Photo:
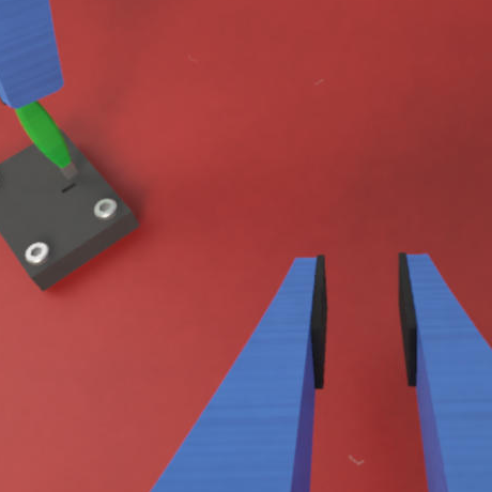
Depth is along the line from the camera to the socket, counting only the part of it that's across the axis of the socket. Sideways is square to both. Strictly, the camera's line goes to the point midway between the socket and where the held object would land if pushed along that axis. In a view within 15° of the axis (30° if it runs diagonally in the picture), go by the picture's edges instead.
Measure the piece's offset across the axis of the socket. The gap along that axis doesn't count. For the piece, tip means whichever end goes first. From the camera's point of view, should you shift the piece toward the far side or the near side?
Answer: The near side

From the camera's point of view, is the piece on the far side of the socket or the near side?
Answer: The far side

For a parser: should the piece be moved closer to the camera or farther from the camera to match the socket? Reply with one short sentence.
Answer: It should be moved closer to the camera.

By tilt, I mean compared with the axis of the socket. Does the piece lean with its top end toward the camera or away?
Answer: away

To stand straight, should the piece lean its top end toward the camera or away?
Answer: toward

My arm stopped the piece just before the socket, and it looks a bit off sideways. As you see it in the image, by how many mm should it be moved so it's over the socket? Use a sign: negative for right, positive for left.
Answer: +3 mm

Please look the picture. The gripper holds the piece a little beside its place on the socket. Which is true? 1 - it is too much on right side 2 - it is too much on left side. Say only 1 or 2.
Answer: 1
